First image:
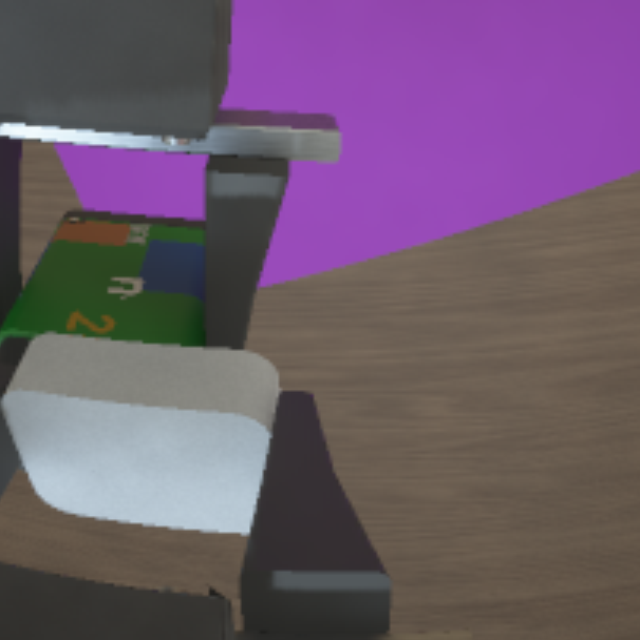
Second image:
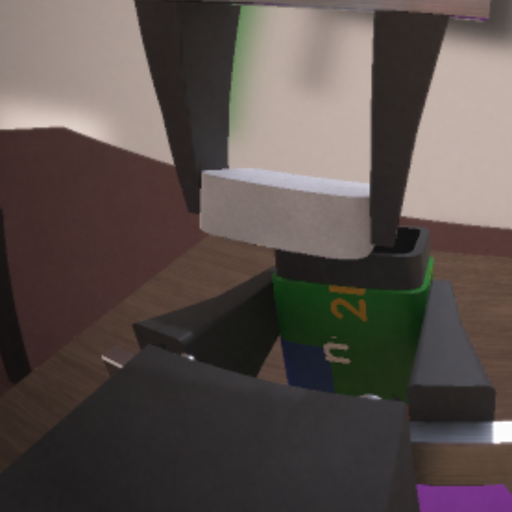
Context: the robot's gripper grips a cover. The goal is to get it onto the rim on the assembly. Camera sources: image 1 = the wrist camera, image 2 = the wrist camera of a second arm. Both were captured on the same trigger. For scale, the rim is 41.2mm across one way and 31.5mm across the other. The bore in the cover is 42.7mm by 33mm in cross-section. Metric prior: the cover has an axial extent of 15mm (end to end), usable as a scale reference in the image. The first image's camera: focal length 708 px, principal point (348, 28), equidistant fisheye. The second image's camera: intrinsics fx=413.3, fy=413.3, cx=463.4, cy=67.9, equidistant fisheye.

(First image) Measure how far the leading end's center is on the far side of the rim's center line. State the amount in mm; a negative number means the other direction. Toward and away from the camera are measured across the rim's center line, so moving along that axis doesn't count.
-14.7
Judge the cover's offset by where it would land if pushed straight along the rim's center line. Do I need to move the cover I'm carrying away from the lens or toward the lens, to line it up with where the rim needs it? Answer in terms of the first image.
I need to move it away from the lens.
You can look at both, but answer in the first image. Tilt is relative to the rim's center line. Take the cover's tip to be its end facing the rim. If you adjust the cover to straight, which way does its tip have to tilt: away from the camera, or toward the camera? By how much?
Away from the camera, 4.7 degrees
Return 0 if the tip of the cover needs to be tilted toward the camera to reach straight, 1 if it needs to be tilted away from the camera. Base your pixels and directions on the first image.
1
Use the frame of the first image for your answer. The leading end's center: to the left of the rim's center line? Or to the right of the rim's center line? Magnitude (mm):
11.1 mm right
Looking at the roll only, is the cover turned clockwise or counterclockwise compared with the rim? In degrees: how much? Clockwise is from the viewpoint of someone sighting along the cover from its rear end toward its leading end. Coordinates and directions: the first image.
4.0° counterclockwise
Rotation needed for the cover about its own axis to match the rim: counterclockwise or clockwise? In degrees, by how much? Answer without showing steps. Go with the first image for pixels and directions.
4.0° clockwise
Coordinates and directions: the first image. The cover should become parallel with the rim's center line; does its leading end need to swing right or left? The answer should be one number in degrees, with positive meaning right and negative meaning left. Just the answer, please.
-2.8
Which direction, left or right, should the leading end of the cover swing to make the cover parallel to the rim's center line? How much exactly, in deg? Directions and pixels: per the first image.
2.8° left
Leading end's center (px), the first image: (158, 410)
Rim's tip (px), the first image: (91, 434)
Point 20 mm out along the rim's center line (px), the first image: (70, 509)
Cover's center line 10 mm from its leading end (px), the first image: (147, 450)
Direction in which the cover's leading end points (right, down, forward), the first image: [-0.01, -0.29, 0.96]
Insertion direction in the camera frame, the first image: [-0.09, -0.23, 0.97]
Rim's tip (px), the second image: (355, 237)
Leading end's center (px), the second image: (294, 234)
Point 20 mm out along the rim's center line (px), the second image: (353, 169)
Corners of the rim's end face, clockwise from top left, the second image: (267, 244), (308, 219), (430, 226), (420, 257)
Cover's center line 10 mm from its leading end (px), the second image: (295, 198)
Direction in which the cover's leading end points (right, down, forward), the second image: [-0.07, 0.98, -0.20]
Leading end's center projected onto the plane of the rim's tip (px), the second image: (294, 243)
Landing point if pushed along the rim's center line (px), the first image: (159, 401)
